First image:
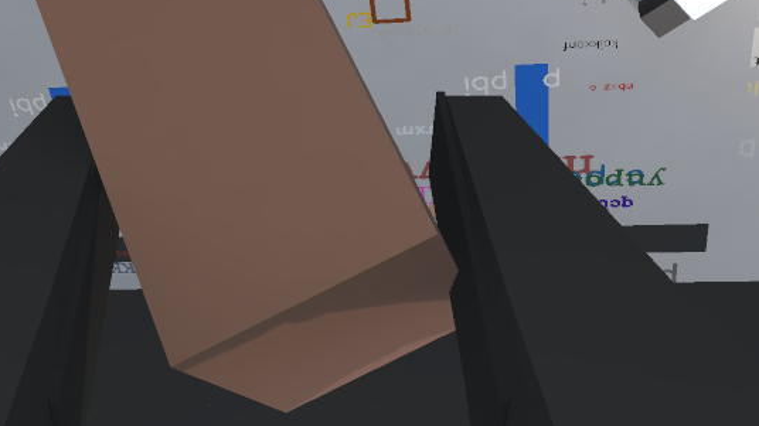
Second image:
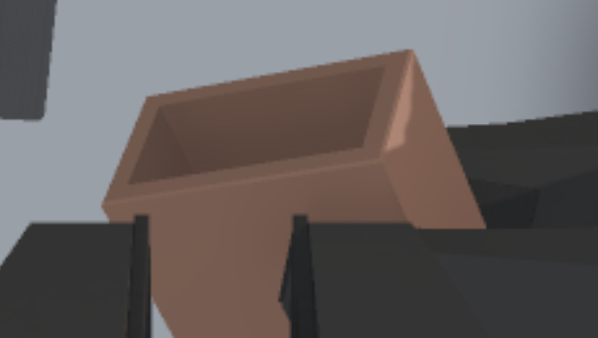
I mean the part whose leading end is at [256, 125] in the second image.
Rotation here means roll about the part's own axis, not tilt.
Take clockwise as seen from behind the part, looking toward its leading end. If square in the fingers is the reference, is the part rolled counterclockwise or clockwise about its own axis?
Counterclockwise
